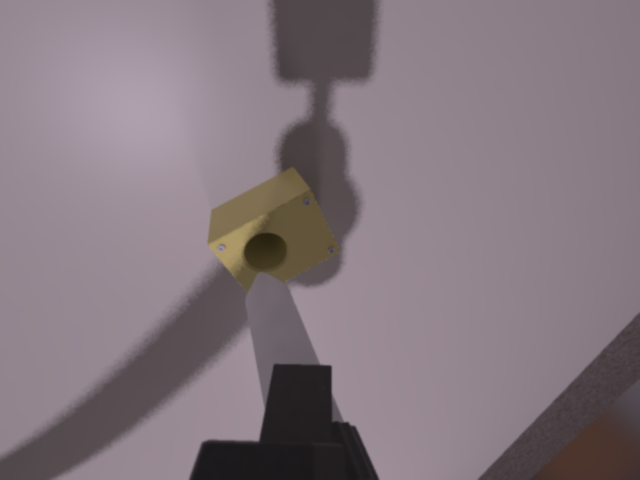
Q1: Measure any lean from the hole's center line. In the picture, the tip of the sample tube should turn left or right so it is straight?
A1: right
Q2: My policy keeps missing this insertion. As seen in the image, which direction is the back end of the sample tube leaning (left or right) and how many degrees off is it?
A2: Right, 3 degrees
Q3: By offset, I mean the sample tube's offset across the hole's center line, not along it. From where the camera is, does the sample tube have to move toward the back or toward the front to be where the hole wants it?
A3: front
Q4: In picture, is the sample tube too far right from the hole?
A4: No
